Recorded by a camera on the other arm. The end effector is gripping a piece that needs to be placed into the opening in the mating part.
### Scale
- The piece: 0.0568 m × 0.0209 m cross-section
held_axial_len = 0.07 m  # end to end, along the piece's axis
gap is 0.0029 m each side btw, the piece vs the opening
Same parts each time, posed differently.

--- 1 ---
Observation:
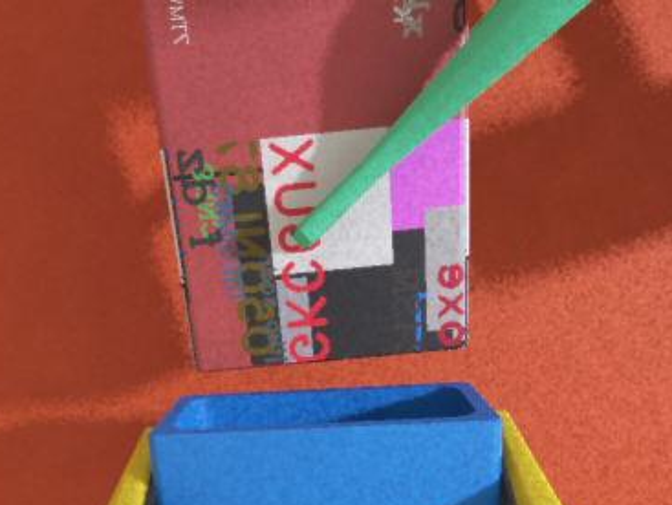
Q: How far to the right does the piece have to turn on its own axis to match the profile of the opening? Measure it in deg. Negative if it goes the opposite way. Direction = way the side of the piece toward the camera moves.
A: -3

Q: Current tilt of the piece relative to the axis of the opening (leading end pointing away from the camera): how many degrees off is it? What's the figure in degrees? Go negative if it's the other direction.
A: 5

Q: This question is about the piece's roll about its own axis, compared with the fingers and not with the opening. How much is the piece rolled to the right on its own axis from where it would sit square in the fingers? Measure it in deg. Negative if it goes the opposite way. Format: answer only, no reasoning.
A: 0
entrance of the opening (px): [322, 406]

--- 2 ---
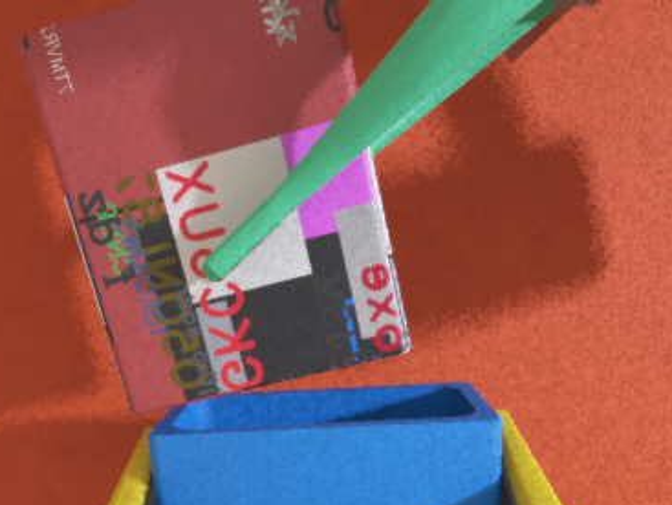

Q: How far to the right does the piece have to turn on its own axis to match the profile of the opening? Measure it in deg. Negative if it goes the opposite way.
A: 1

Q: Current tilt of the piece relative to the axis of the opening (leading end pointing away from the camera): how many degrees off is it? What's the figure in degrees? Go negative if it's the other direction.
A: -4

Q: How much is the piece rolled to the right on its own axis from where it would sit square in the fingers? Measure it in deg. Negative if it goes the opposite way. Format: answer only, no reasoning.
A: 0
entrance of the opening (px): [322, 406]

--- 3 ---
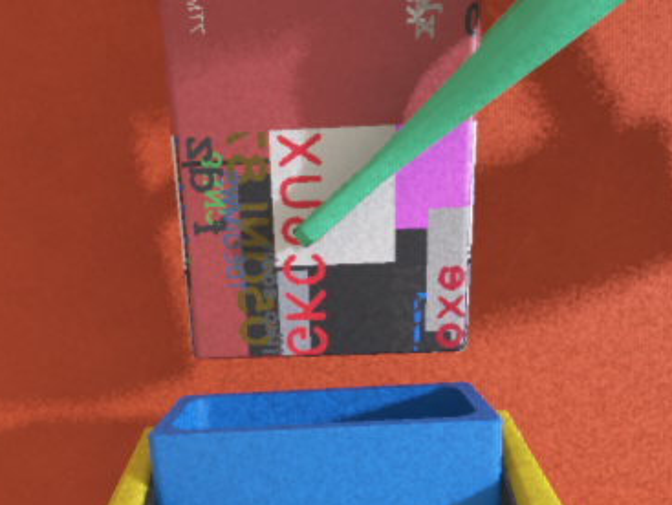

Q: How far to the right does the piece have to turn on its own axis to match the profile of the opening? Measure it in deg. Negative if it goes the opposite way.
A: 0

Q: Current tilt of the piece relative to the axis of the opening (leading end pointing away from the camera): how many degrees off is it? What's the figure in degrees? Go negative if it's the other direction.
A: 3

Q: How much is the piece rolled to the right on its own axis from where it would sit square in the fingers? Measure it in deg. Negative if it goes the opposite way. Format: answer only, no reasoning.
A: 0
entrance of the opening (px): [322, 406]

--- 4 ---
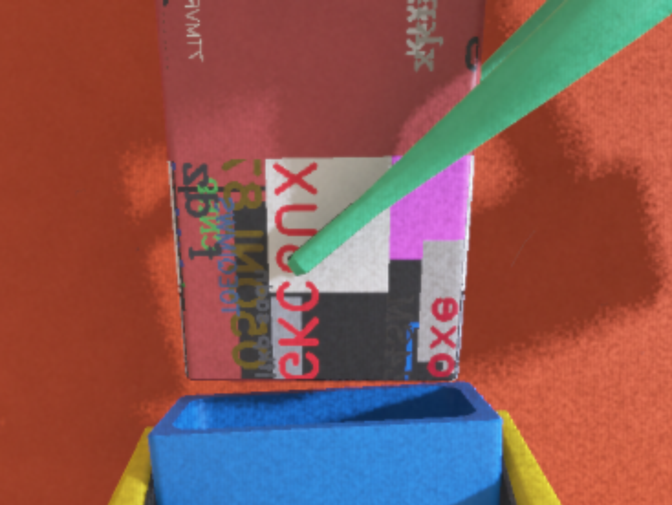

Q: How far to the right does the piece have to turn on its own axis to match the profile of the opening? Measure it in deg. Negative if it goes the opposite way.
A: 1

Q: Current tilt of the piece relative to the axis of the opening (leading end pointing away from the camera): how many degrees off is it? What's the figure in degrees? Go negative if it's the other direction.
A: 5

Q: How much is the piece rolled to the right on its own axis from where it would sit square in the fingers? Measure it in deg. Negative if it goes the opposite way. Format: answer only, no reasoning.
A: 0
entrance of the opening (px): [322, 406]

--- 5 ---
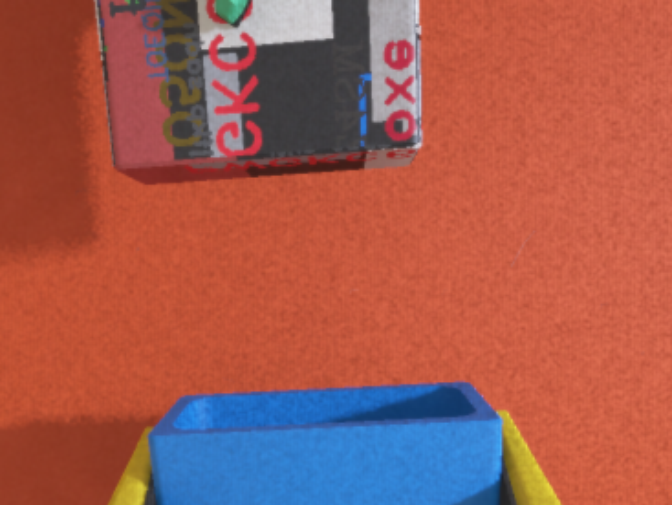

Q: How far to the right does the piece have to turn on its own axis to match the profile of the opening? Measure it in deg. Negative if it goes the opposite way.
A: 1

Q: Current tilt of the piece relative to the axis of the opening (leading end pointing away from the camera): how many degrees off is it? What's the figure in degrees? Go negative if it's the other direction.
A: -5
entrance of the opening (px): [322, 406]

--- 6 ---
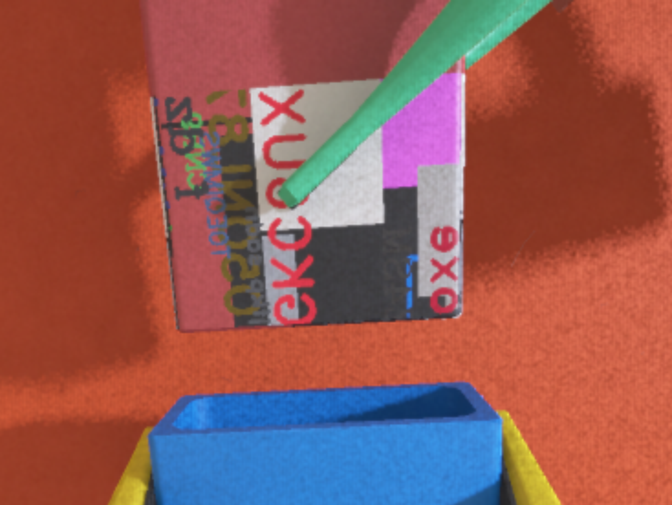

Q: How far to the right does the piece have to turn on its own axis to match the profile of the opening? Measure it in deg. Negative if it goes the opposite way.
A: 0

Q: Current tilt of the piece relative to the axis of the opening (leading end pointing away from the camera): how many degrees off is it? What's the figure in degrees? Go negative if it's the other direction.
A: 0

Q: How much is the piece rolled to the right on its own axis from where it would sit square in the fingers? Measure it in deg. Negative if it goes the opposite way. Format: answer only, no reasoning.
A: 0
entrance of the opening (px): [322, 406]

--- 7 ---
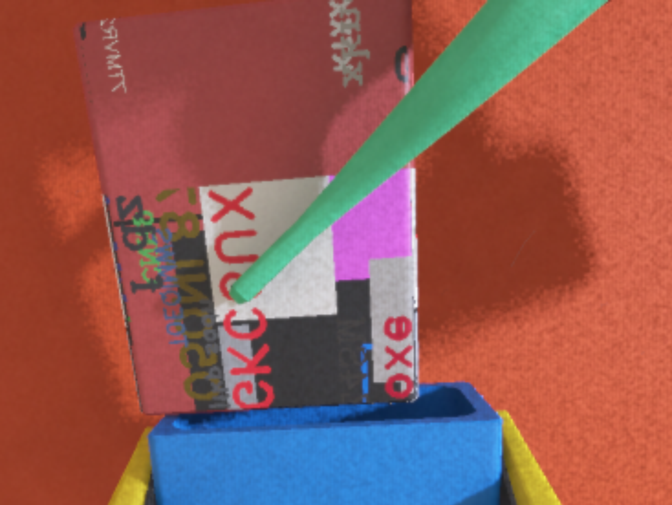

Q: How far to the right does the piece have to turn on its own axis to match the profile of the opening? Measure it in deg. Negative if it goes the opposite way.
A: 2

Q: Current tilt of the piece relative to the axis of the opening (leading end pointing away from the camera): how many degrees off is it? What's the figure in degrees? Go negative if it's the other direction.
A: 4

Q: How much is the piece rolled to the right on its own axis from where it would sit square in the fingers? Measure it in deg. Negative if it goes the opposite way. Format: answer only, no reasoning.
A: 0
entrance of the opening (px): [322, 406]

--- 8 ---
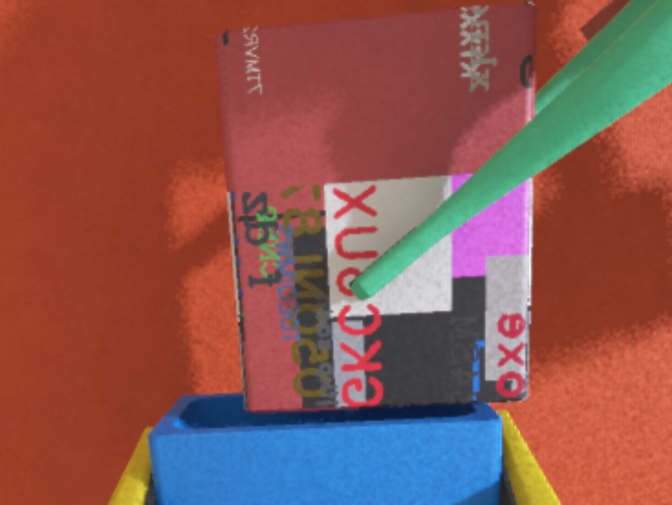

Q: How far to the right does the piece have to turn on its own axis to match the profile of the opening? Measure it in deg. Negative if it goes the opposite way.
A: 2

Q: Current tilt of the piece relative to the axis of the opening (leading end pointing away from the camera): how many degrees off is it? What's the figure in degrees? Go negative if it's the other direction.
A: -3

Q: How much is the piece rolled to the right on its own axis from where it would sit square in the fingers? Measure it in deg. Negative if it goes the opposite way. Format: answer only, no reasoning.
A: 0
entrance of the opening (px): [322, 406]
